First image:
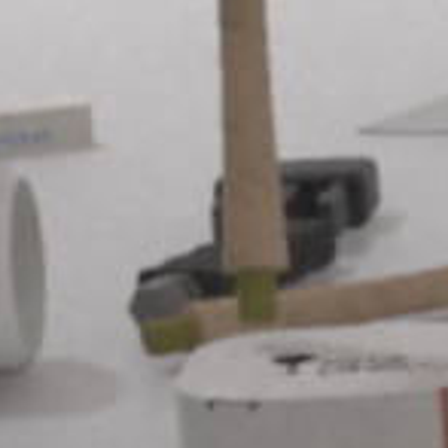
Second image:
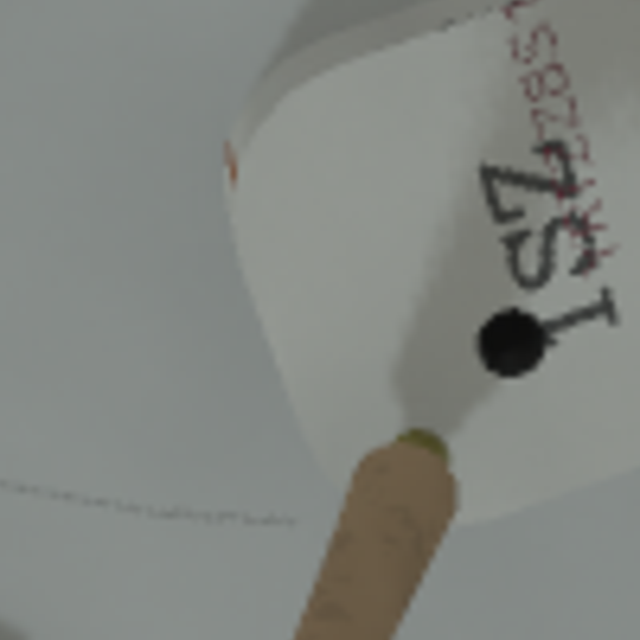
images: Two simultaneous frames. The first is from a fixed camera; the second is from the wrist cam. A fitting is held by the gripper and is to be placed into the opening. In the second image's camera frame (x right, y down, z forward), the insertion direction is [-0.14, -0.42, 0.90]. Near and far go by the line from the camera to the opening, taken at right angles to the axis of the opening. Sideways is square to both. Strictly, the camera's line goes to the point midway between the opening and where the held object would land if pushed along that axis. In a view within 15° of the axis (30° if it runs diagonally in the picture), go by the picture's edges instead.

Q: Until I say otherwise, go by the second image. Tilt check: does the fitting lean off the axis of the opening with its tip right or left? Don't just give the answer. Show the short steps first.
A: Tip at (421, 453)
20 mm back along its center line: (365, 584)
If it were straight, that would be at (459, 555)
The difference has a component of 97.8 px left
At about 15.28 px/mm, that's 97.8 / 15.28 = 6.4 mm
Its tail end leans asin(6.4 / 20) = 19° that way, so its tip points right
Answer: right

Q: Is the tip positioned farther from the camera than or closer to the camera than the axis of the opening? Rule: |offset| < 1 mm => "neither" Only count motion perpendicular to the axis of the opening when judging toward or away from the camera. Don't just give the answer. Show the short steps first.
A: The second image: tip at (421, 453), opening at (511, 343)
The first image: tip at (258, 323), opening at (294, 359)
Let g be the gap along the axis, d the offset away from the second image's camera, and s the offset to the right in the second image
s ≈ -9.2 mm
In the second image it looks 3.9 mm out along the axis: 0.33 g + 0.94 d + 0.07 s = 3.9
In the first image it looks 4.4 mm out along the axis: 0.98 g - 0.21 s = 4.4
Solving: g = 2.5 mm, d = 3.9 mm
Answer: farther

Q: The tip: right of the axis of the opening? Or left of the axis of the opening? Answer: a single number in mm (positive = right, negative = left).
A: -9.2
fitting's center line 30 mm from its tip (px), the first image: (245, 65)
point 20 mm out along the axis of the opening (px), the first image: (280, 182)
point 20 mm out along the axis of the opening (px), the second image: (559, 433)
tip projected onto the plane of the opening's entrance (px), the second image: (417, 442)
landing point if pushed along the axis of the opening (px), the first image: (260, 344)

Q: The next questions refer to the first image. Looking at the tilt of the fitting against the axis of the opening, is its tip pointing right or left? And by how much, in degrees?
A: left, 2°

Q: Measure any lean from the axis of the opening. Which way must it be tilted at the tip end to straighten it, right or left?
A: right
